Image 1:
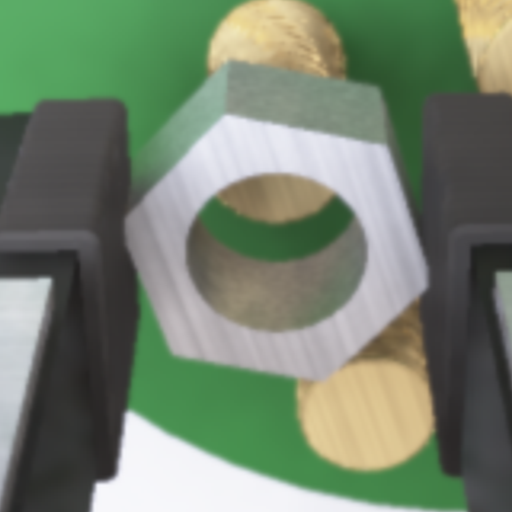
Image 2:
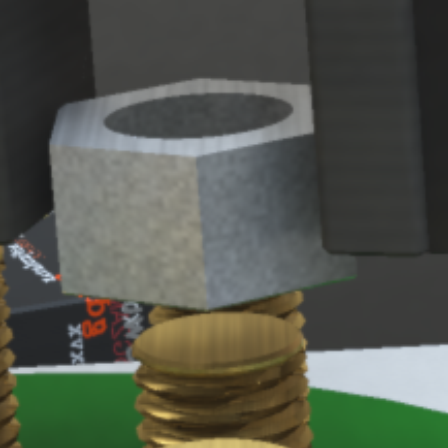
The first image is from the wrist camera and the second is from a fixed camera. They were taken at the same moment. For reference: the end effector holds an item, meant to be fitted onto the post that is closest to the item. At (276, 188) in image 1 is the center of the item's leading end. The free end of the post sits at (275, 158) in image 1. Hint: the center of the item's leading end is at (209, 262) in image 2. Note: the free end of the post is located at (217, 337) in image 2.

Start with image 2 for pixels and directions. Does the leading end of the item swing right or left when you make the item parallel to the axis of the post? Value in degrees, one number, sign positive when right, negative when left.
0.0
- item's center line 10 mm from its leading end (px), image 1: (276, 235)
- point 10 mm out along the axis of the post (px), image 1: (275, 202)
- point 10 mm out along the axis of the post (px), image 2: (208, 229)
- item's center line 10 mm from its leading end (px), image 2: (201, 154)
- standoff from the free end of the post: 7 mm
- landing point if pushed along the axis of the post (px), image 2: (215, 337)
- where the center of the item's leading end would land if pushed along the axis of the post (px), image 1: (277, 158)
